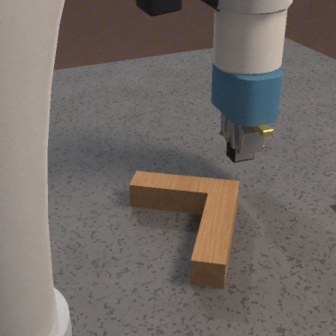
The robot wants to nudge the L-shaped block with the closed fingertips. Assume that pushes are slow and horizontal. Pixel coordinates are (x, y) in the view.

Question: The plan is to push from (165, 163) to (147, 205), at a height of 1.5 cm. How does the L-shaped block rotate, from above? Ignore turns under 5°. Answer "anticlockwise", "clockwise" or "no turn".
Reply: anticlockwise

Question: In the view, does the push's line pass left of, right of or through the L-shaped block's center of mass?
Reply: Left of it

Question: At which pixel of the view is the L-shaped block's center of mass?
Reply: (198, 213)

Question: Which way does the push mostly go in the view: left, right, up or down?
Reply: down
